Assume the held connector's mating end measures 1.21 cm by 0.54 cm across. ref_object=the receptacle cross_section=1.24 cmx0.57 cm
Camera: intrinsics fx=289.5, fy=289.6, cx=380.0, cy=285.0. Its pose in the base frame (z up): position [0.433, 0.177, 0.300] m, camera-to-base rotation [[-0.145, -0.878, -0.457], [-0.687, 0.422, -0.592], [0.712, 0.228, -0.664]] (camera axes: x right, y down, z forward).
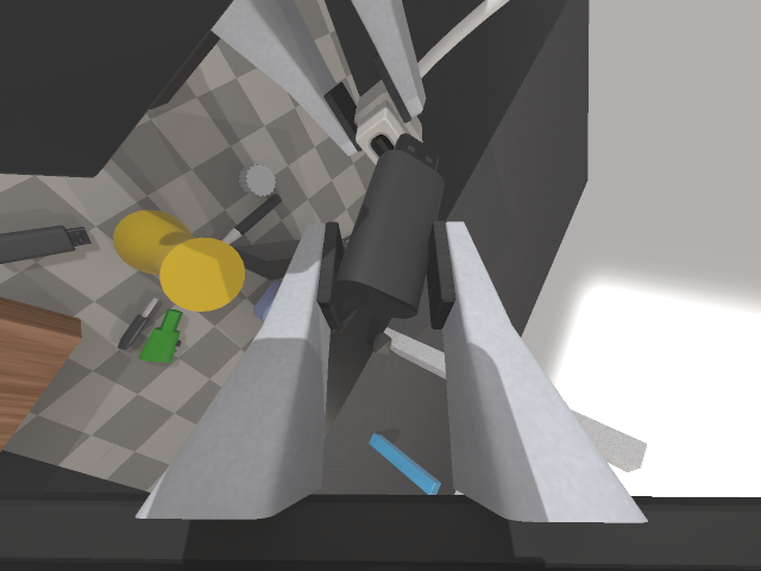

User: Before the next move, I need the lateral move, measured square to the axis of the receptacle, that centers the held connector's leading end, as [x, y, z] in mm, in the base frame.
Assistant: [-4.1, 3.7, -8.7]

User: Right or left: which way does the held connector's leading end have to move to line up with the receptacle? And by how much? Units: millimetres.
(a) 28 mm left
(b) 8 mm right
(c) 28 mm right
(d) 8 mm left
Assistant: d

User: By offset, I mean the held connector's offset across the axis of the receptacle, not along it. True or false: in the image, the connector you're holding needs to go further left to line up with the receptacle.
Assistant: True

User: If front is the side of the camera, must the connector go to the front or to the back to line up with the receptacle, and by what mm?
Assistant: To the back, 6 mm.

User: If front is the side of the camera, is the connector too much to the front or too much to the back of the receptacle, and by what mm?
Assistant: Too much to the front, 6 mm.

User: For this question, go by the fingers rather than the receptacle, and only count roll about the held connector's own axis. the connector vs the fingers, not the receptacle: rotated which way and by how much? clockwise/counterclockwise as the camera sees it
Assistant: clockwise, 27°

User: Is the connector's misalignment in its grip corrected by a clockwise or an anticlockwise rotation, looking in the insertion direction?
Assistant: Anticlockwise

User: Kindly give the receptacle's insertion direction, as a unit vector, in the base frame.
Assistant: [0.46, -0.72, -0.52]

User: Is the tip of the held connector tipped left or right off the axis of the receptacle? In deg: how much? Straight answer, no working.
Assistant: Right, 11°

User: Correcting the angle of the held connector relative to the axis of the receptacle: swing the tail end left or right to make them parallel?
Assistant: Right

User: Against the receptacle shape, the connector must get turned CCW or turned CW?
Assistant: CW

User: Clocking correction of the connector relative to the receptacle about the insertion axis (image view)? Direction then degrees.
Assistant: CW 25 deg

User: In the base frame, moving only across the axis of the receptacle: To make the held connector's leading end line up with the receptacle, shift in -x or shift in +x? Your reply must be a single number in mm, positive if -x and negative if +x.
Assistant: 4

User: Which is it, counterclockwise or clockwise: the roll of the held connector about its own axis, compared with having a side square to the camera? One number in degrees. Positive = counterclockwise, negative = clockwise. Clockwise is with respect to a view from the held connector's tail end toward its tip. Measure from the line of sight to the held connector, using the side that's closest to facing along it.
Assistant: -19

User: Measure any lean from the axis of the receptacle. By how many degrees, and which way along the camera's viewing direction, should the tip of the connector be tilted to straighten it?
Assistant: 7° away from the camera
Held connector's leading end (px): [417, 149]
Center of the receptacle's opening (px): [387, 153]
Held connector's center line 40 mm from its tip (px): [381, 280]
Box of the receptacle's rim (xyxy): [370, 134, 404, 170]
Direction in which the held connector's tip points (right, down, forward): [0.24, -0.87, 0.43]
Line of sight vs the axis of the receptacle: 31°
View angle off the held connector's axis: 39°
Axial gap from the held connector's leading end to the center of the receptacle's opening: 8 mm
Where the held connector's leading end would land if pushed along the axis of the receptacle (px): [417, 133]
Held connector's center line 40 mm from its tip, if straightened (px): [421, 270]
